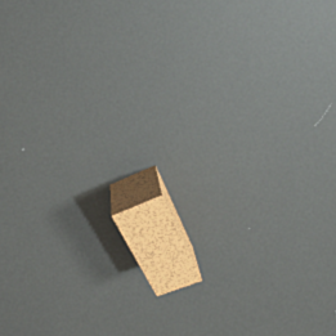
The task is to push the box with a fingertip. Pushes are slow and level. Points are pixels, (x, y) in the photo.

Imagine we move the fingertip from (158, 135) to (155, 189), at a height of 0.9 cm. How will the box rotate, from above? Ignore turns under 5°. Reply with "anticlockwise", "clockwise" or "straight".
straight
